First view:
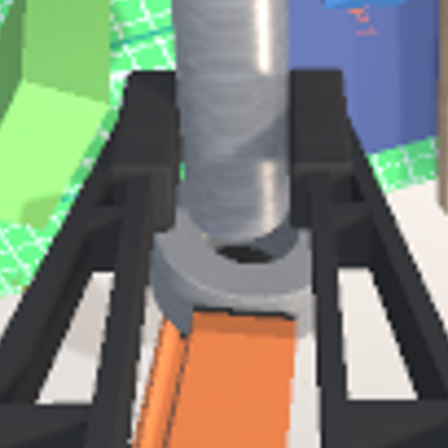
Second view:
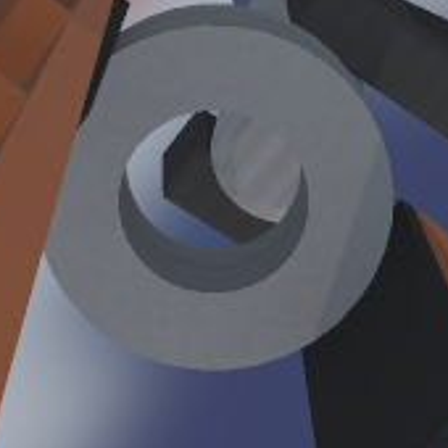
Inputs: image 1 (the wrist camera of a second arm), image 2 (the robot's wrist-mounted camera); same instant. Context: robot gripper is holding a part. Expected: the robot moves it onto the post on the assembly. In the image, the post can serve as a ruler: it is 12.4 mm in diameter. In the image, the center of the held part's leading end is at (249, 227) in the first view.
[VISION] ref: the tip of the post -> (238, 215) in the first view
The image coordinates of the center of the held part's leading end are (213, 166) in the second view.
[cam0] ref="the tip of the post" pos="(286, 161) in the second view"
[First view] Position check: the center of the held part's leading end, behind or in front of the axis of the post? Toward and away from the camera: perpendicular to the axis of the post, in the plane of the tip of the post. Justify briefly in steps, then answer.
The first view: leading end at (249, 227), post at (238, 215)
The second view: leading end at (213, 166), post at (286, 161)
Let g be the gap along the axis, d the offset away from the first view's camera, and s the offset to the right in the first view
s ≈ 1.3 mm
In the first view it looks 1.7 mm out along the axis: 0.71 g - 0.71 d = 1.7
In the second view it looks -5.3 mm across the axis (right is positive): -0.85 d - 0.53 s = -5.3
Solving: g = 7.8 mm, d = 5.4 mm
Answer: behind
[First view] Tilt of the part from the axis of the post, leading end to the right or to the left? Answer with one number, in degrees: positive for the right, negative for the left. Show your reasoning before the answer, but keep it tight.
Leading end at (249, 227)
10 mm back along its center line: (240, 279)
If it were straight, that would be at (251, 279)
The difference has a component of 10.3 px to the left
At about 7.41 px/mm, that's 10.3 / 7.41 = 1.4 mm
Its rear end leans asin(1.4 / 10) = 8° that way, so its leading end points to the right
Answer: +8
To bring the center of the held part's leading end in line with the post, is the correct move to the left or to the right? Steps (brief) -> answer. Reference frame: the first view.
Leading end at (249, 227), post at (238, 215)
Gap along the axis ≈ 7.8 mm
Pushed straight on, it lands at (247, 184)
Its miss has a component of 10.7 px to the right
Scale that way ≈ 8.03 px/mm
Offset = 10.7 / 8.03 = 1.3 mm
Answer: left
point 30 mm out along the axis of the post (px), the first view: (244, 369)
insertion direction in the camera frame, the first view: [-0.02, -0.77, -0.64]
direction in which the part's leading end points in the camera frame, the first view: [0.12, -0.77, -0.63]
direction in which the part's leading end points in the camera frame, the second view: [0.00, -0.14, 0.99]
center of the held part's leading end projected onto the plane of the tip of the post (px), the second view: (223, 132)
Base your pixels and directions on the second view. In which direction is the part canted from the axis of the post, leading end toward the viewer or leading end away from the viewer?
away
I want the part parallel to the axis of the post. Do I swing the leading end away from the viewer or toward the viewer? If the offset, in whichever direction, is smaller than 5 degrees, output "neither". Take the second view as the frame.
toward
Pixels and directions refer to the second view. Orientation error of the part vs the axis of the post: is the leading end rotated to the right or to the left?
left
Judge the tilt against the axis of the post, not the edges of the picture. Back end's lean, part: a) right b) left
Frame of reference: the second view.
a
